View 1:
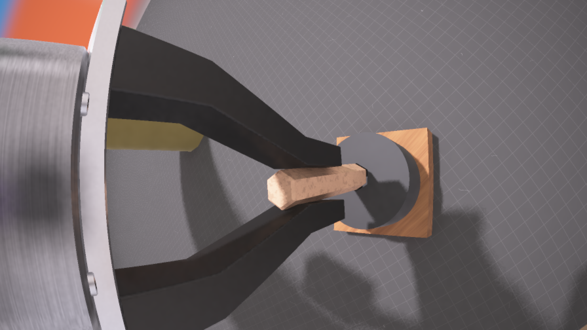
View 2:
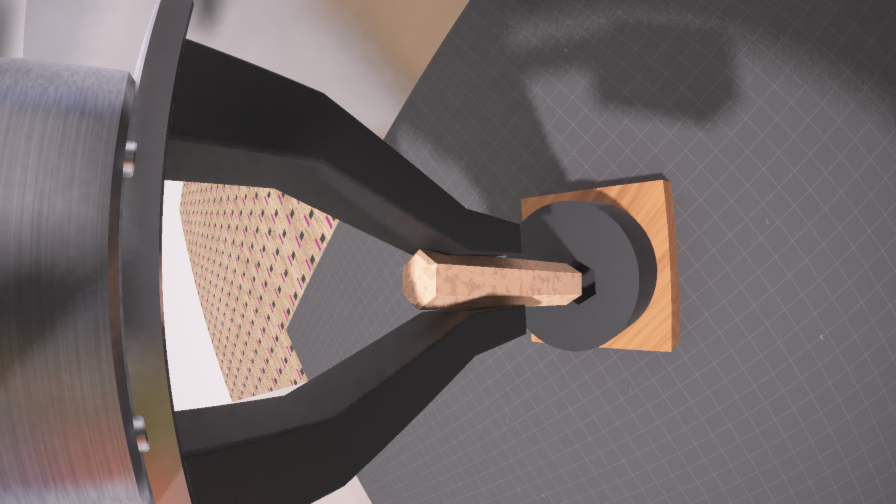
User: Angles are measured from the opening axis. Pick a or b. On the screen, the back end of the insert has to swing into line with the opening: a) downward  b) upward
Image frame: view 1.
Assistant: b
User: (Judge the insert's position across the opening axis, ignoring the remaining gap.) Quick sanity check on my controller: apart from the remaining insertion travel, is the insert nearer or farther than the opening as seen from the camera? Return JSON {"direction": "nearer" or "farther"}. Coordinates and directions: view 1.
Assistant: {"direction": "nearer"}
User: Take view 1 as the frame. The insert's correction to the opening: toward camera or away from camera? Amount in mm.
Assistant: Away from camera, 1.9 mm.
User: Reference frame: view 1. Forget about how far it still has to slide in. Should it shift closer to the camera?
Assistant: No
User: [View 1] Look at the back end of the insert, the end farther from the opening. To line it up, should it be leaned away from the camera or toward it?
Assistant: Away
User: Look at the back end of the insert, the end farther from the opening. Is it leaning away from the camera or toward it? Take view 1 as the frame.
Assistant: Toward it
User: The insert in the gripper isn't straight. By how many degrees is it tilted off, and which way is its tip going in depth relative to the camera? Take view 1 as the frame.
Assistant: 5.6°, tip away from the camera
